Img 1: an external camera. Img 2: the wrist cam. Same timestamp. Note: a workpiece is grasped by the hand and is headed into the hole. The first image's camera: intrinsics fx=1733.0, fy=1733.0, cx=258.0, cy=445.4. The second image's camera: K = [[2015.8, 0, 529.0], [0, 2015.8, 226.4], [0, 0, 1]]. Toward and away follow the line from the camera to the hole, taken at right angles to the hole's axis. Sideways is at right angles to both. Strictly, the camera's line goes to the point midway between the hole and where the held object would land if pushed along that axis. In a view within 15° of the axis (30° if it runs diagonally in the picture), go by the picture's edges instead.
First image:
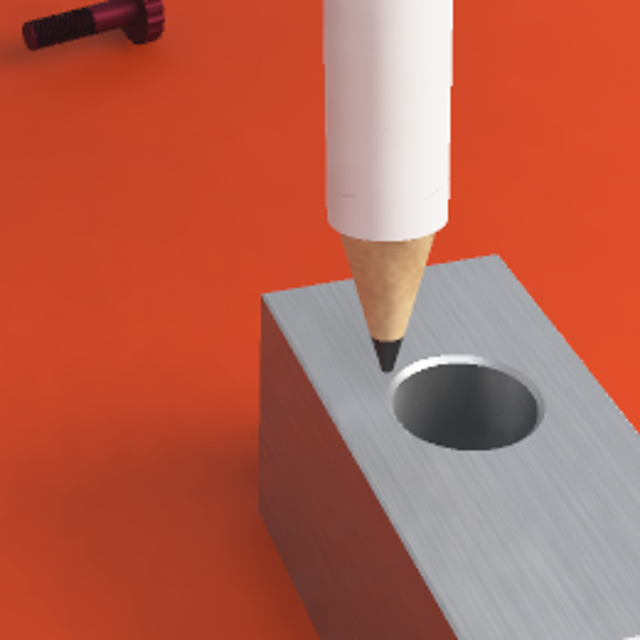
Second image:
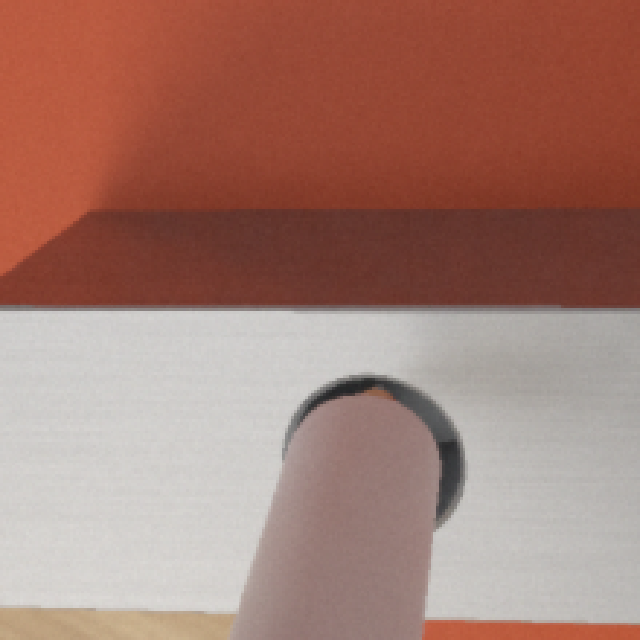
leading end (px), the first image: (387, 370)
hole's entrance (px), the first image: (465, 401)
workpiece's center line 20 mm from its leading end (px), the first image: (387, 209)
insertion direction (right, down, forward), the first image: [-0.01, 0.78, 0.63]
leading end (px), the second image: (379, 391)
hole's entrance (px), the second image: (374, 462)
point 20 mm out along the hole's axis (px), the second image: (325, 547)
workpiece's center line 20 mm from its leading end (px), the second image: (362, 471)
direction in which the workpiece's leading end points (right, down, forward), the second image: [0.00, -0.26, 0.97]
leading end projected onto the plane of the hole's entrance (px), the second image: (390, 373)
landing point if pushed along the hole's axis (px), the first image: (384, 404)
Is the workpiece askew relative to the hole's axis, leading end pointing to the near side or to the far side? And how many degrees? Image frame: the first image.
near side, 8 deg
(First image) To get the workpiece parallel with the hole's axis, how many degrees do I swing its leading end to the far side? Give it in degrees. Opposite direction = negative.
8
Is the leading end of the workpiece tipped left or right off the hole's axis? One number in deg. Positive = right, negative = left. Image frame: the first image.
4
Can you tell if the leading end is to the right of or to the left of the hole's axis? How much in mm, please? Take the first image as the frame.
left, 9 mm
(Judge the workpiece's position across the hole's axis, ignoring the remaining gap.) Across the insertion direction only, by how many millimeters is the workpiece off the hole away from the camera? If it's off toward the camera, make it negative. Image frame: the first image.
-2 mm
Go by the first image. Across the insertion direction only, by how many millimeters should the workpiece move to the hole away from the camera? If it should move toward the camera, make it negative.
+2 mm
